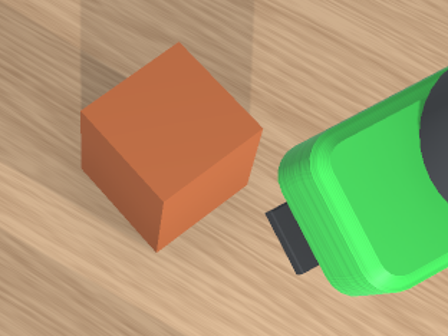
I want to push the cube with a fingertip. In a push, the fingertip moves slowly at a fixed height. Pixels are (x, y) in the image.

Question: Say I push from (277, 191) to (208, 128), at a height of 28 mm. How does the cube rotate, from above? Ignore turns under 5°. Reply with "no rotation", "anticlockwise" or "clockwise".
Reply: anticlockwise
